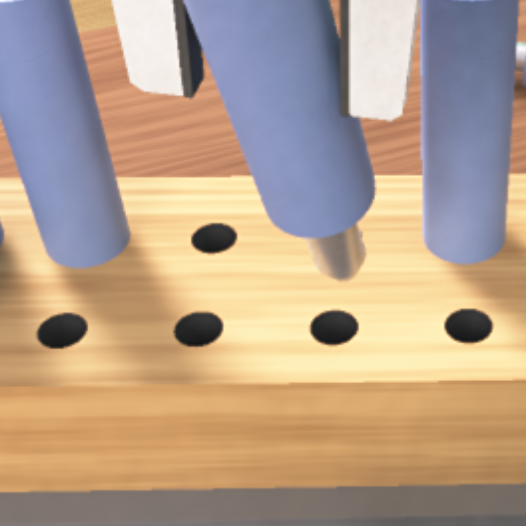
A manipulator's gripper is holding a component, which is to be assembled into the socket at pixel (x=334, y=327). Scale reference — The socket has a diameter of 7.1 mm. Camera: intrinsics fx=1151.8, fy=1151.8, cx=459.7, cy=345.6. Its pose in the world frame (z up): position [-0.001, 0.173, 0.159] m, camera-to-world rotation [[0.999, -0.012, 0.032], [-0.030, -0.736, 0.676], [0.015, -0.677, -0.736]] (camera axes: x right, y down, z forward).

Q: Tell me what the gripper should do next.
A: Swing the component's top 8° right and 9° farther from the camera, pivoting on its tip. Move the component 2 mm left and 11 mm farther from the camera. Then push it straight in.

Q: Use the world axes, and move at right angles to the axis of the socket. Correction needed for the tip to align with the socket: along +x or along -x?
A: -x

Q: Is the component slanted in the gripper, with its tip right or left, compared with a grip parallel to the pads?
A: right

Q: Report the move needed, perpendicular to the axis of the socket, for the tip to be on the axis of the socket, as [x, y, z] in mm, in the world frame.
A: [-3.1, 10.4, 0.0]

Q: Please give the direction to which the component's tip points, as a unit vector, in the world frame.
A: [0.12, 0.17, -0.98]
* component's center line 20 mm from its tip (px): (310, 164)
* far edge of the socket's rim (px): (332, 310)
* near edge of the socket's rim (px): (335, 345)
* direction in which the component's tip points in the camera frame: [0.10, 0.53, 0.84]
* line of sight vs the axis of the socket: 44°
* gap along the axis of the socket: 21 mm
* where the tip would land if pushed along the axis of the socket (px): (353, 381)
